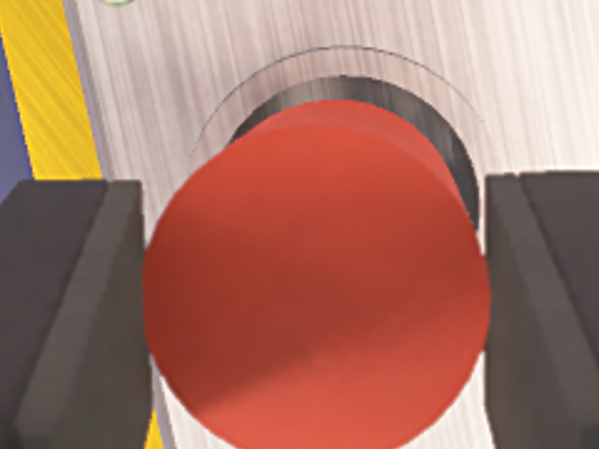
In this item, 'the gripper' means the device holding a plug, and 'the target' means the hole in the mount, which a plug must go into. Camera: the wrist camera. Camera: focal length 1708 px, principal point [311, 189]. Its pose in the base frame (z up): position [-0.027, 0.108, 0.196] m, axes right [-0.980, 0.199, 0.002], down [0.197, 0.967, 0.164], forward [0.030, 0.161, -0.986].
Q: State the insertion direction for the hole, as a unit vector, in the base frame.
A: [0.00, 0.00, -1.00]
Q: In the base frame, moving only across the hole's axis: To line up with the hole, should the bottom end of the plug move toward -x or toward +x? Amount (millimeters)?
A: -x, 1.0 mm
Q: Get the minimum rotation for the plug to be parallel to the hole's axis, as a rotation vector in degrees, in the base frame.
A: [-1, -4, 0]
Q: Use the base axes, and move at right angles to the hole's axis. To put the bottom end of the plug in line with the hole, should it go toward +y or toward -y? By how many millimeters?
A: -y, 0.4 mm
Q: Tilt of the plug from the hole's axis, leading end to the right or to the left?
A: Right
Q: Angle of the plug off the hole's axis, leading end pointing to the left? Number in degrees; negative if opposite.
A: -4
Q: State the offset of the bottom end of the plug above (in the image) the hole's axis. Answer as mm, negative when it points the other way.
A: -0.6
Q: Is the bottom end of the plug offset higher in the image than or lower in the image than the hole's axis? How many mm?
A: Lower, 0.6 mm
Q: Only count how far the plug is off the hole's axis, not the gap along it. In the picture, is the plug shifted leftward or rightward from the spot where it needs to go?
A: It's shifted leftward.
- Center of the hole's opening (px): [345, 210]
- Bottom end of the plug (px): [335, 223]
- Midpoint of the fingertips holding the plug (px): [315, 293]
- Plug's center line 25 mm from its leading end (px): [318, 285]
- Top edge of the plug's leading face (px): [335, 99]
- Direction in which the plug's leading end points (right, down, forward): [0.06, -0.16, 0.98]
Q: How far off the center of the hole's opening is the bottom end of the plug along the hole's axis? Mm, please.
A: Unclear when looking along the axis: roughly 0 to 10 mm. A side view would settle it.
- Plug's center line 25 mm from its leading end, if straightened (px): [340, 286]
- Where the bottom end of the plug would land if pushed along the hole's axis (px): [334, 216]
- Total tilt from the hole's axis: 4°
